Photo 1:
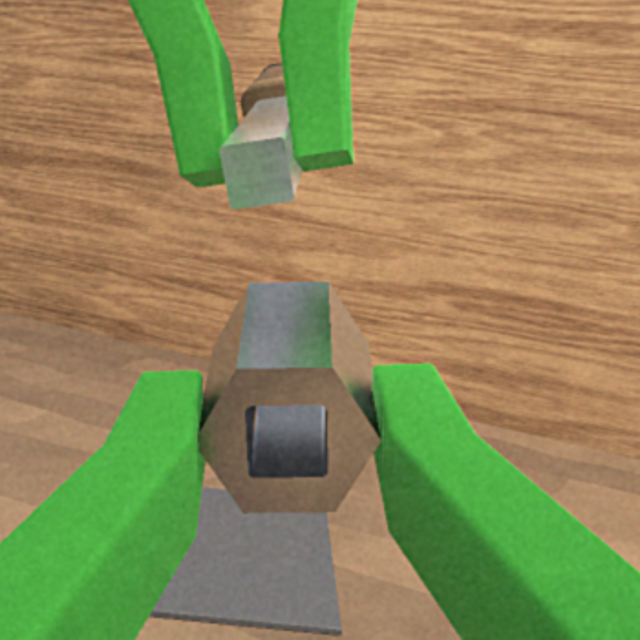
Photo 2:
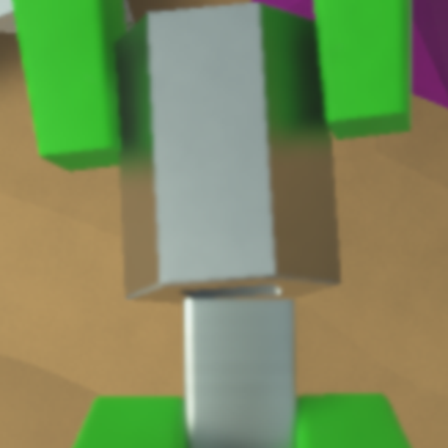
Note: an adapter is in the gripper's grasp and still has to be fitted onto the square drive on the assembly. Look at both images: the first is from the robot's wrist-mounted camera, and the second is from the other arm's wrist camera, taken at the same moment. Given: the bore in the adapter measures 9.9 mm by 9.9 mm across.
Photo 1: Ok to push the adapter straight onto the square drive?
Not yet. Tilt the adapter's rear end 4.3 degrees to the left and 3.2 degrees nearer to the camera, pivoting on its leading end. Twist it 8.0 degrees anticlockwise, as seen from its rear end. Move the adapter 12 mm to the left and 23 mm nearer to the camera. Then slide it straight on.
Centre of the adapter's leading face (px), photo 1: (290, 344)
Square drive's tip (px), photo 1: (256, 173)
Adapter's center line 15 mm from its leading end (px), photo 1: (288, 392)
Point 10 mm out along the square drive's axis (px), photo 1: (249, 188)
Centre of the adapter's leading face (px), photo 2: (232, 292)
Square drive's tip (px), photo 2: (239, 300)
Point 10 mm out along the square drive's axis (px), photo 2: (237, 188)
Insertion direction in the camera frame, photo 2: [0.01, 1.00, -0.10]
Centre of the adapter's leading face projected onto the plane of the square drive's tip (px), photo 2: (232, 306)
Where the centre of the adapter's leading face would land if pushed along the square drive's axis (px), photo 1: (291, 340)
